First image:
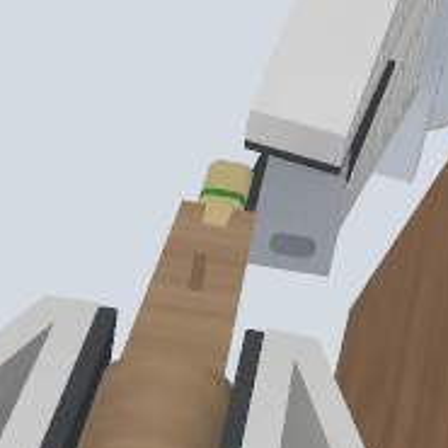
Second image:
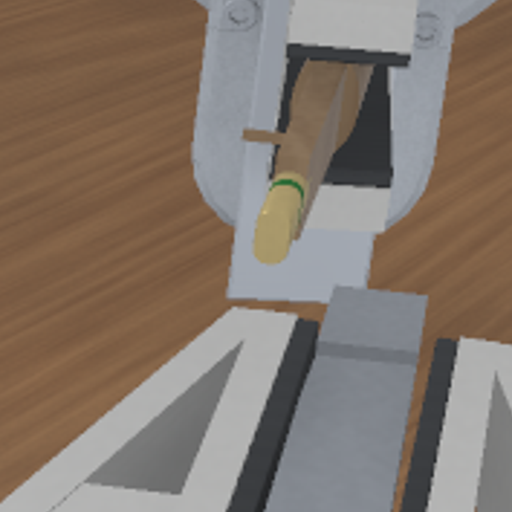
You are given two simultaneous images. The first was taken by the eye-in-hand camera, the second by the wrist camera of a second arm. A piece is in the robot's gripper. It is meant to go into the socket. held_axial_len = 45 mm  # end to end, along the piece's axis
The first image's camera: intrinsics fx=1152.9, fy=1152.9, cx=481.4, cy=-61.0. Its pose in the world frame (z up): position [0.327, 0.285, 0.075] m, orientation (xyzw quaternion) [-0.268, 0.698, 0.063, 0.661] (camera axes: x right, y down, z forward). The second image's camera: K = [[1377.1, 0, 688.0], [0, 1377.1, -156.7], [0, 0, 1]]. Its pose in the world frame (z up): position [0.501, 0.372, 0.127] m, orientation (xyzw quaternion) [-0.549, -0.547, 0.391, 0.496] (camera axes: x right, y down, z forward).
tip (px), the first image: (231, 171)
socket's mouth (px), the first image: (292, 245)
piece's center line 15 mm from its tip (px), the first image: (196, 288)
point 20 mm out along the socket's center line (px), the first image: (259, 417)
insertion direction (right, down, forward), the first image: [-0.01, -0.46, 0.89]
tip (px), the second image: (271, 238)
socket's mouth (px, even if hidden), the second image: (373, 343)
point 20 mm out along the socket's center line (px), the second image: (403, 216)
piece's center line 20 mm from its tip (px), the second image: (316, 125)
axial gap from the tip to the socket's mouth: 0 mm
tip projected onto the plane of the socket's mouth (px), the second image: (271, 239)
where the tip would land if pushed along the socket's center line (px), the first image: (231, 170)
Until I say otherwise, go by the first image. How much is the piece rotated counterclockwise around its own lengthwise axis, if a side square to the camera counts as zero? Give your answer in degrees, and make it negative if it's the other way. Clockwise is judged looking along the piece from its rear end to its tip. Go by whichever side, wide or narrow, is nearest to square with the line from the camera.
5
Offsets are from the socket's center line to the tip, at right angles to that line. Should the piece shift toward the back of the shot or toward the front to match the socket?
Toward the back
